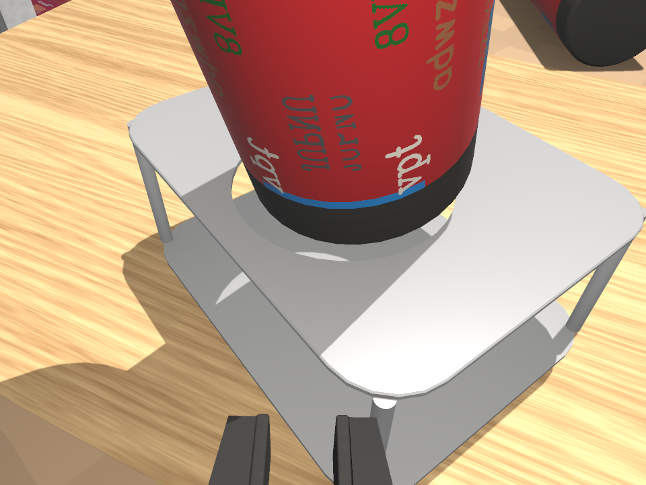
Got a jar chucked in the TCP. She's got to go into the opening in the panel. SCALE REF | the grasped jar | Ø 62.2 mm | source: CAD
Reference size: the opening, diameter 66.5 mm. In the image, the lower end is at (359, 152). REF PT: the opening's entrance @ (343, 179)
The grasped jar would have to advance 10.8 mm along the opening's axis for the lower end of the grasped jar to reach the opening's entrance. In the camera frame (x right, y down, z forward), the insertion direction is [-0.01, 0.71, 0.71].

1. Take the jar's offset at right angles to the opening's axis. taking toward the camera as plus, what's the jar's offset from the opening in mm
+1 mm
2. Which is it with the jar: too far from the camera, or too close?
Too close to the camera, 1 mm.
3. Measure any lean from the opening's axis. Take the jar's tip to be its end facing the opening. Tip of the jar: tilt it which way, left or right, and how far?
8° to the left
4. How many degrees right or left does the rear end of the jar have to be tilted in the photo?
8° right.
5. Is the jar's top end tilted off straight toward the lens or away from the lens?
Toward the lens, 15 degrees.
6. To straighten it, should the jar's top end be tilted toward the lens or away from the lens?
Away from the lens, 15 degrees.
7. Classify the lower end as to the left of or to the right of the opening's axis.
right
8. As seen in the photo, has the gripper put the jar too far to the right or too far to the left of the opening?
It has put it too far to the right.
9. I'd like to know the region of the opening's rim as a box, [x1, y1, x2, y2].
[232, 118, 455, 260]
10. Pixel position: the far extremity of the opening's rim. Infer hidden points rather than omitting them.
(347, 119)
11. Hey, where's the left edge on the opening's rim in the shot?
(233, 173)
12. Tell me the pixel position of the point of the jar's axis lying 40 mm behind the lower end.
(341, 33)
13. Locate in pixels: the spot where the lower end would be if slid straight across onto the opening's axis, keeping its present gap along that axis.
(344, 149)
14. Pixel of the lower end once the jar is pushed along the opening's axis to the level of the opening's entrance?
(357, 183)
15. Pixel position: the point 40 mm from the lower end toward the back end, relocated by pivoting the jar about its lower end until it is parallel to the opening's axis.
(369, 8)
